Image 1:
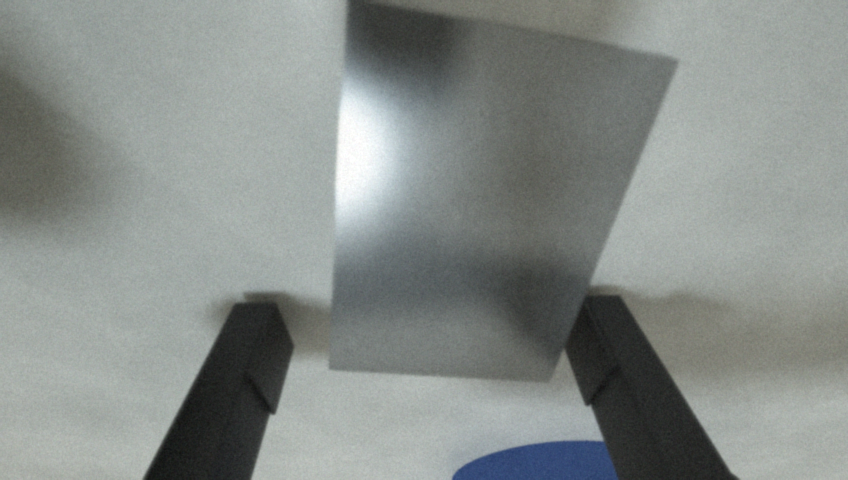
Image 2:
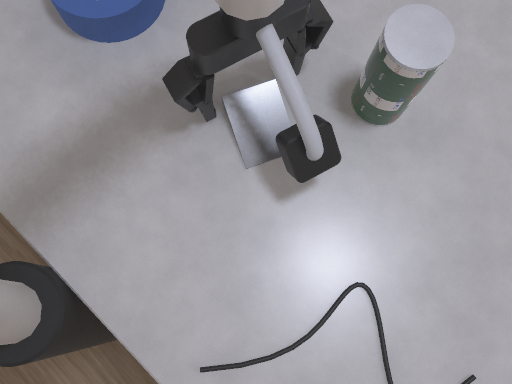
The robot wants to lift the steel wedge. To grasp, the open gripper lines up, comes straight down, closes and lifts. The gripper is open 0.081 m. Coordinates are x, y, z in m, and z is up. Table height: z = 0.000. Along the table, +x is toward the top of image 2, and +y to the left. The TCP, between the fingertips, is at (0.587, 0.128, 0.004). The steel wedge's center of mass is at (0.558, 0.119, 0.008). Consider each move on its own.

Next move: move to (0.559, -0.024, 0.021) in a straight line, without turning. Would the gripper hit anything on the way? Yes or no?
Yes

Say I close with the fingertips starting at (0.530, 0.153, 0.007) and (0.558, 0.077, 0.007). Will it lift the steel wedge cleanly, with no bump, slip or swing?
Yes.

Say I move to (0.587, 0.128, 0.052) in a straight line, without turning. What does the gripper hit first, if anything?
Nothing

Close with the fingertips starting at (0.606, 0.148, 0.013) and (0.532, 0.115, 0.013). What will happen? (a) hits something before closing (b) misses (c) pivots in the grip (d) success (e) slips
e

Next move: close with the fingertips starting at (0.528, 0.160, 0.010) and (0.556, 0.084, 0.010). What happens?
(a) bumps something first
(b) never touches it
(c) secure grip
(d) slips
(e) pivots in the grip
c

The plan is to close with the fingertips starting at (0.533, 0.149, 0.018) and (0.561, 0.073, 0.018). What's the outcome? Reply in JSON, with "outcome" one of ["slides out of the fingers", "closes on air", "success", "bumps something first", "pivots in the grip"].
{"outcome": "closes on air"}
